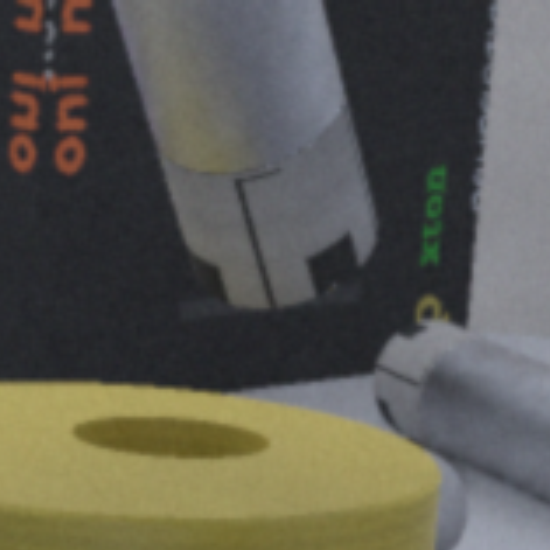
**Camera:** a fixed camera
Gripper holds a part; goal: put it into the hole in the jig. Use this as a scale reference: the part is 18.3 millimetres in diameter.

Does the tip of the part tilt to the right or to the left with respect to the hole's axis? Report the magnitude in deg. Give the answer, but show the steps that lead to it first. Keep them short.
Tip at (285, 249)
20 mm back along its center line: (239, 79)
If it were straight, that would be at (301, 37)
The difference has a component of 59.9 px to the left
At about 10.6 px/mm, that's 59.9 / 10.6 = 5.7 mm
Its rear end leans asin(5.7 / 20) = 17° that way, so its tip points to the right
So: right, 17°
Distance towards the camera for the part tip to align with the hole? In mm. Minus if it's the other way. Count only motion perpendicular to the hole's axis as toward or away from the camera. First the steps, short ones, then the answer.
Tip at (285, 249), hole at (171, 437)
Gap along the axis ≈ 20.5 mm
Pushed straight in, it lands at (270, 457)
Its miss has a component of 13.2 px nearer to the camera
Scale that way ≈ 2.04 px/mm
Offset = 13.2 / 2.04 = 6.5 mm
So: -6.5
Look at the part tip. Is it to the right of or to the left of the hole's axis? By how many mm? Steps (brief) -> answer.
Tip at (285, 249), hole at (171, 437)
Gap along the axis ≈ 20.5 mm
Pushed straight in, it lands at (270, 457)
Its miss has a component of 100.7 px to the right
Scale that way ≈ 9.97 px/mm
Offset = 100.7 / 9.97 = 10.1 mm
So: right, 10.1 mm
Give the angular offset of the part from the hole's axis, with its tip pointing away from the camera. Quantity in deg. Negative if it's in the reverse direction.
29
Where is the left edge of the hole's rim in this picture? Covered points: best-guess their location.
(71, 430)
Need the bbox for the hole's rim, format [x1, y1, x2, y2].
[71, 416, 270, 458]
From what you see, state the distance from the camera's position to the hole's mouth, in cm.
37.1 cm
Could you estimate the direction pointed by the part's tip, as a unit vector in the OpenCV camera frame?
[0.24, 0.63, 0.74]
